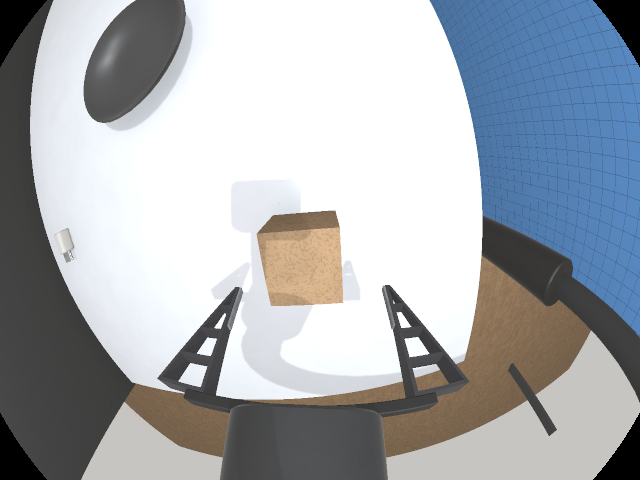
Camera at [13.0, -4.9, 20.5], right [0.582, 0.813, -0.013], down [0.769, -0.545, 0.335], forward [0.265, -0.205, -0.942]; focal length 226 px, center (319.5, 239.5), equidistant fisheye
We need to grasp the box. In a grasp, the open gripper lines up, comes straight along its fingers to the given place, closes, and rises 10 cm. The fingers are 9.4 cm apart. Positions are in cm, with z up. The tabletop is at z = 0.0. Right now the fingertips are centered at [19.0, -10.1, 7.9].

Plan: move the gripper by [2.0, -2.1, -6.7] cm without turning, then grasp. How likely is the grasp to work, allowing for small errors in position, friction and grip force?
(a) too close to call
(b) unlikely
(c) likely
a
